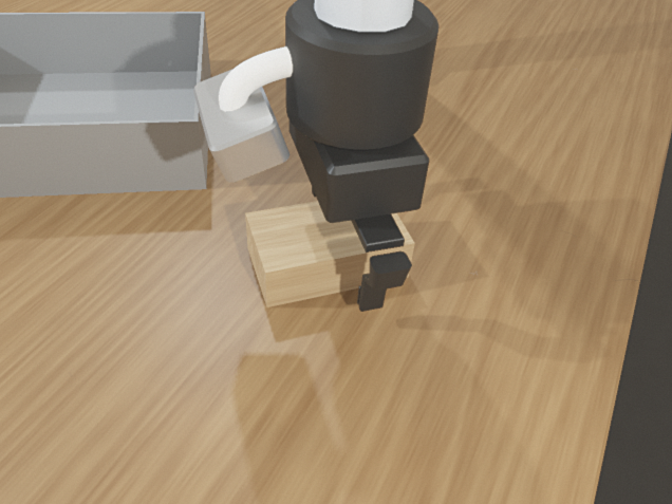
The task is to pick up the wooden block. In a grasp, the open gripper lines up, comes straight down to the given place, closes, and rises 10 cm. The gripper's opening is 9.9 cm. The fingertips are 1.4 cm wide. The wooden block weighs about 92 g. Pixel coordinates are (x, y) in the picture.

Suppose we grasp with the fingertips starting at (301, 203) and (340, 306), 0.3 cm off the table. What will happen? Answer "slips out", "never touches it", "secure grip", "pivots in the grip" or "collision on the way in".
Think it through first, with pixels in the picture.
Way in: clear.
The fingers overlap it by 2.7 cm from their tips.
Width at the pads: 5.3 cm
Once gripped, the pads press on it head-on.
Weight: about 92 g
Center of mass: (327, 245), 0.3 cm horizontally from the middle of where it's gripped
The pads can hold that.
Answer: secure grip
